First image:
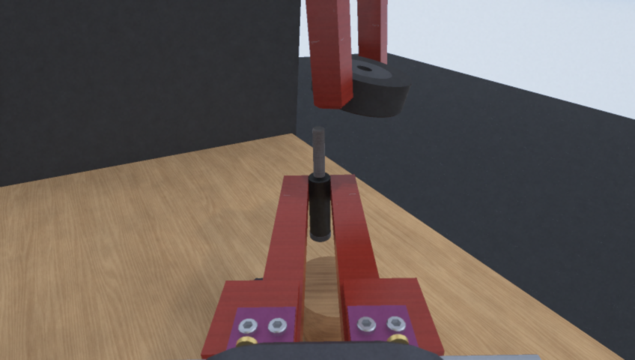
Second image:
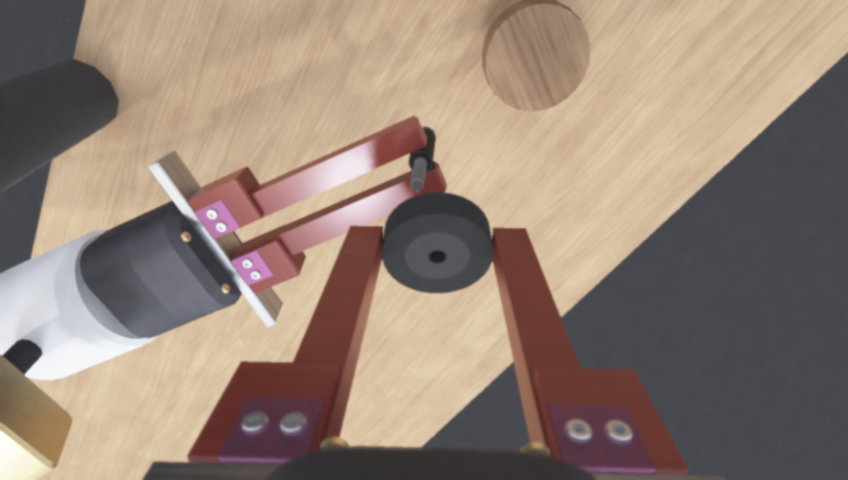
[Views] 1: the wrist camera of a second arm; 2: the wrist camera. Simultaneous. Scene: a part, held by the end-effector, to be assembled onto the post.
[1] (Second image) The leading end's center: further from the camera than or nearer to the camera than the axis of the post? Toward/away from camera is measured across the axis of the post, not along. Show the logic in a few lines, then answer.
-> The second image: leading end at (437, 233), post at (416, 185)
The first image: leading end at (356, 97), post at (318, 128)
Let g be the gap along the axis, d the offset away from the second image's camera, and s the offset to the right in the second image
s ≈ 11.4 mm
In the second image it looks 19.1 mm out along the axis: 0.4 g + 0.91 d - 0.06 s = 19.1
In the first image it looks 14.4 mm out along the axis: 0.93 g - 0.18 d + 0.32 s = 14.4
Solving: g = 14.5 mm, d = 15.4 mm
Answer: Further

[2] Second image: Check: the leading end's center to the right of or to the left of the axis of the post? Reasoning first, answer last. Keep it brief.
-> Leading end at (437, 233), post at (416, 185)
Gap along the axis ≈ 14.5 mm
Pushed straight on, it lands at (438, 218)
Its miss has a component of 24.9 px to the right
Scale that way ≈ 2.19 px/mm
Offset = 24.9 / 2.19 = 11.4 mm
Answer: Right

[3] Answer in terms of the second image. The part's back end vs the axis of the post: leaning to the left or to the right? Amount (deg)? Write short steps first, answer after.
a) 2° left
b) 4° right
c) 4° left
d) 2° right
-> Leading end at (437, 233)
10 mm back along its center line: (437, 249)
If it were straight, that would be at (436, 244)
The difference has a component of 1.7 px to the right
At about 2.37 px/mm, that's 1.7 / 2.37 = 0.7 mm
Its back end leans asin(0.7 / 10) = 4° that way, so its leading end points to the left
Answer: b

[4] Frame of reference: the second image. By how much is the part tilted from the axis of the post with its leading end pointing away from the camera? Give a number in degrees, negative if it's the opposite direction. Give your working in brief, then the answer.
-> Leading end at (437, 233)
10 mm back along its center line: (437, 249)
If it were straight, that would be at (436, 244)
The difference has a component of 4.4 px further from the camera
At about 2.04 px/mm, that's 4.4 / 2.04 = 2.2 mm
Its back end leans asin(2.2 / 10) = 13° that way, so its leading end points nearer to the camera
Answer: -13

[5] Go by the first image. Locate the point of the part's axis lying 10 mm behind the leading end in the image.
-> (361, 78)

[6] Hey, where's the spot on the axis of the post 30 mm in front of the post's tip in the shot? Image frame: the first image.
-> (317, 67)

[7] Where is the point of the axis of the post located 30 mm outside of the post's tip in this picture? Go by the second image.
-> (411, 215)

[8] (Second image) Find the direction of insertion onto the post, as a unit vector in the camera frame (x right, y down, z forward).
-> [0.06, -0.50, 0.87]

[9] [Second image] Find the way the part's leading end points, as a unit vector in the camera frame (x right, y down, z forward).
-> [0.01, -0.68, 0.74]

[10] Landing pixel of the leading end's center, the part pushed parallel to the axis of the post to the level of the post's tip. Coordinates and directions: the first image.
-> (355, 125)

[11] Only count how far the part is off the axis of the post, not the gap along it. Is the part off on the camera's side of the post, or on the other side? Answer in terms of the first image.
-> the other side
